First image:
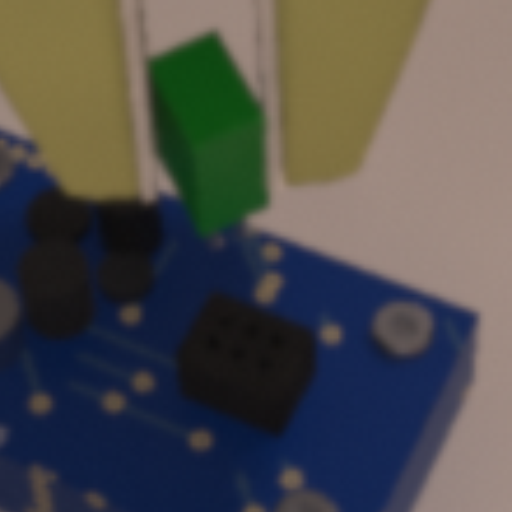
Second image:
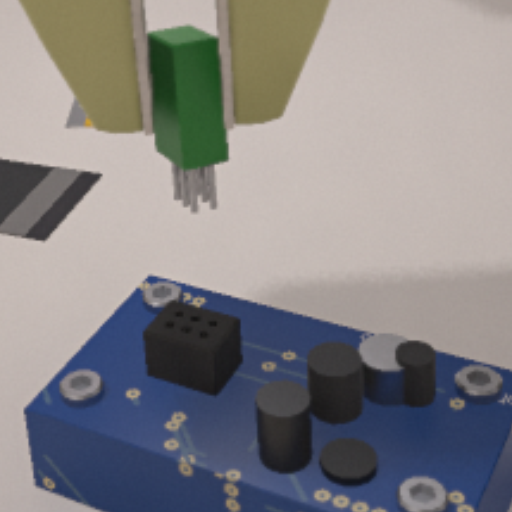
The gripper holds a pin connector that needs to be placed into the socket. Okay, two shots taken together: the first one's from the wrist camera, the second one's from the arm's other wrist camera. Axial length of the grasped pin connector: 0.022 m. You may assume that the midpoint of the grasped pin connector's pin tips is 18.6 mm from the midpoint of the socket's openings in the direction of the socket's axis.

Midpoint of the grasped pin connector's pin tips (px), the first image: (214, 213)
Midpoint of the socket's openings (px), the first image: (244, 341)
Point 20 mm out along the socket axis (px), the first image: (235, 211)
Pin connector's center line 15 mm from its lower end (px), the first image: (207, 128)
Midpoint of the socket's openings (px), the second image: (191, 323)
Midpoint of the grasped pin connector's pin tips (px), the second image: (195, 203)
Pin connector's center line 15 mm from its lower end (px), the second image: (186, 86)
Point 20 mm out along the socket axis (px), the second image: (180, 190)
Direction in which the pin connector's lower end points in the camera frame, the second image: [0.09, 0.97, 0.21]
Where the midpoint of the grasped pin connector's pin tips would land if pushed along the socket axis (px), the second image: (205, 327)
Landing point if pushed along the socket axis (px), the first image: (224, 333)
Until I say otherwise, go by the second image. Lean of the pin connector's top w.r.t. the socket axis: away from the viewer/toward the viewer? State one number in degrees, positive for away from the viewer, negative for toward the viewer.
10
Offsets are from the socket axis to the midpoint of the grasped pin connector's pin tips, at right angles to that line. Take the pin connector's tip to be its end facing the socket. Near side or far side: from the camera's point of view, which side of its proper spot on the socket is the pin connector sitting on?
Near side
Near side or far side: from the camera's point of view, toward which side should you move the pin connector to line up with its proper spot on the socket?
Far side
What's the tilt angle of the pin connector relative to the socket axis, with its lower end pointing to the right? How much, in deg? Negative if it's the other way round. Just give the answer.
0
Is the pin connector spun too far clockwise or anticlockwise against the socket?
clockwise
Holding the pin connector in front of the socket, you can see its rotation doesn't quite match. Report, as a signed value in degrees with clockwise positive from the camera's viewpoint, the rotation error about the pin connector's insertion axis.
+37 degrees
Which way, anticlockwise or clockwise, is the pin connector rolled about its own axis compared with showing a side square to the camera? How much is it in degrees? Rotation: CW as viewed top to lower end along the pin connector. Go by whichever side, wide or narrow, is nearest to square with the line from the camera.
22 degrees anticlockwise
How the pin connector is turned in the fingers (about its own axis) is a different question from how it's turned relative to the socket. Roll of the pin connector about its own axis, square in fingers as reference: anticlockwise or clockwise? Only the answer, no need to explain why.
Anticlockwise
